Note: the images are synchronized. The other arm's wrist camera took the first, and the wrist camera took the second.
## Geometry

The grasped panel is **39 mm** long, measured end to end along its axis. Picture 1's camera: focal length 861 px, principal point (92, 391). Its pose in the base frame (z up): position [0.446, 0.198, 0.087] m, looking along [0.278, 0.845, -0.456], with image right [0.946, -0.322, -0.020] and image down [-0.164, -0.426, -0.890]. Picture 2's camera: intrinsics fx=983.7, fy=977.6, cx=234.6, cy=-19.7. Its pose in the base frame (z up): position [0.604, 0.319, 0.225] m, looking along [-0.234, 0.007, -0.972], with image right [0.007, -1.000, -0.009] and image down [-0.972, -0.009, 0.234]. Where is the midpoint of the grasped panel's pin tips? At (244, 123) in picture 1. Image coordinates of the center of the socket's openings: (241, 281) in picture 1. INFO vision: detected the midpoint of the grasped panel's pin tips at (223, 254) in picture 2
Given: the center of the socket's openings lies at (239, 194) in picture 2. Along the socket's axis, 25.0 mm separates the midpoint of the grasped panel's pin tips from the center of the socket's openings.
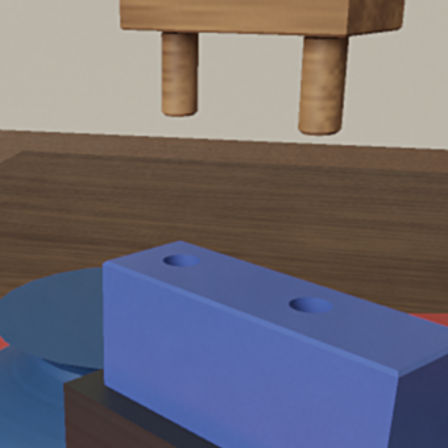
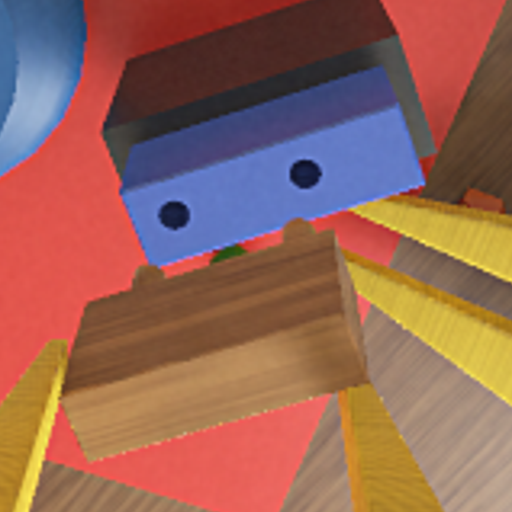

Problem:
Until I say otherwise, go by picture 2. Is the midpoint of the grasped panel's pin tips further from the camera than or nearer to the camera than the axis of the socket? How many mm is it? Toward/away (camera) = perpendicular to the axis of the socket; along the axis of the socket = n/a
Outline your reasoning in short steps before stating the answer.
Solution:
Picture 2: leading end at (223, 254), socket at (239, 194)
Picture 1: leading end at (244, 123), socket at (241, 281)
Let g be the gap along the axis, d the offset away from picture 2's camera, and s the offset to the right in picture 2
s ≈ -2.8 mm
In picture 2 it looks 10.7 mm out along the axis: 0.44 g + 0.9 d + 0.01 s = 10.7
In picture 1 it looks 24.4 mm out along the axis: 0.94 g - 0.16 d - 0.3 s = 24.4
Solving: g = 25.0 mm, d = -0.3 mm
Answer: Nearer, 0.3 mm

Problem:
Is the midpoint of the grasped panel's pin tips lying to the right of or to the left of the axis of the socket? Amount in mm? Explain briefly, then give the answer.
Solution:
Leading end at (223, 254), socket at (239, 194)
Gap along the axis ≈ 25.0 mm
Pushed straight in, it lands at (226, 193)
Its miss has a component of 13.3 px to the left
Scale that way ≈ 4.81 px/mm
Offset = 13.3 / 4.81 = 2.8 mm
Answer: Left, 2.8 mm

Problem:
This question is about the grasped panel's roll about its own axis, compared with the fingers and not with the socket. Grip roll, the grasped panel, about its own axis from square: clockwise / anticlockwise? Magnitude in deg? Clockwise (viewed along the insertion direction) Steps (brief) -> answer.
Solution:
Across its leading end, its midline runs from (135, 280) to (313, 226)
Square in the fingers, that would run from (129, 246) to (318, 261)
So it's rolled about 23° anticlockwise
Answer: Anticlockwise, 23°

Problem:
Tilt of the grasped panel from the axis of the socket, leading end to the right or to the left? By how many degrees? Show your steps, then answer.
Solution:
Leading end at (223, 254)
30 mm back along its center line: (215, 354)
If it were straight, that would be at (219, 352)
The difference has a component of 4.7 px to the left
At about 6.52 px/mm, that's 4.7 / 6.52 = 0.7 mm
Its tail end leans asin(0.7 / 30) = 1° that way, so its leading end points to the right
Answer: Right, 1°

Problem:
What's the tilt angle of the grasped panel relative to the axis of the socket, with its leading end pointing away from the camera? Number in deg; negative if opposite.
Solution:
-1
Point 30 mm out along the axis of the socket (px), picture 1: (253, 92)
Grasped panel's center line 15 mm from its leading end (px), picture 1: (247, 18)
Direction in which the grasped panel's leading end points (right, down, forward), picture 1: [0.04, 0.90, 0.44]
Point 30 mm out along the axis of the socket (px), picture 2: (238, 269)
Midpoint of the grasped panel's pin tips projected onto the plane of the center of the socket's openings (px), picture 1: (235, 275)
